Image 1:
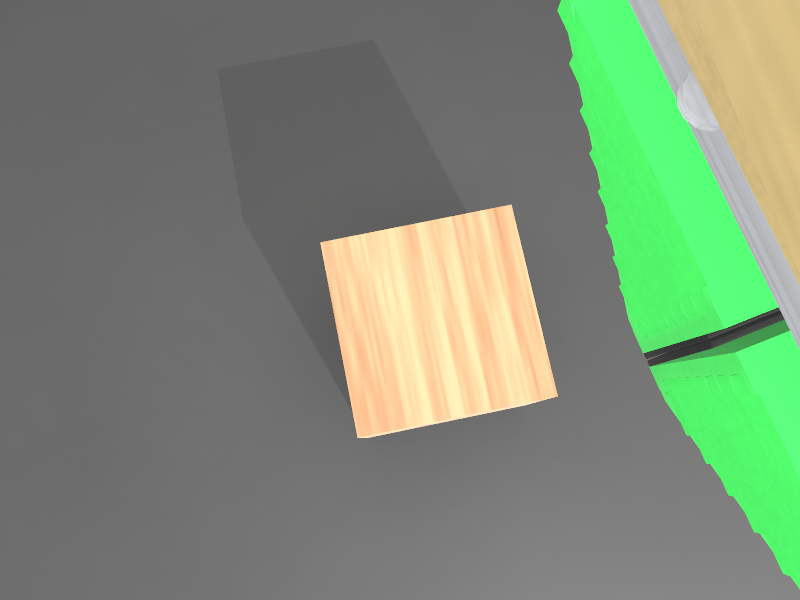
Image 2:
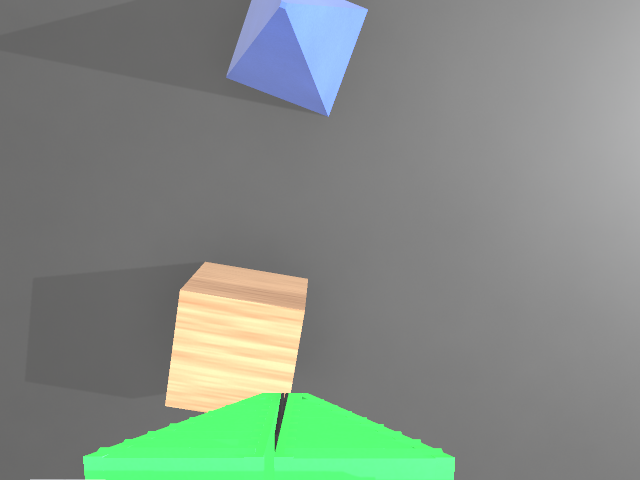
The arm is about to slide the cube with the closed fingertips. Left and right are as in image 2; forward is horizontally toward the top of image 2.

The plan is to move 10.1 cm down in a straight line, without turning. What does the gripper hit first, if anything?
The cube
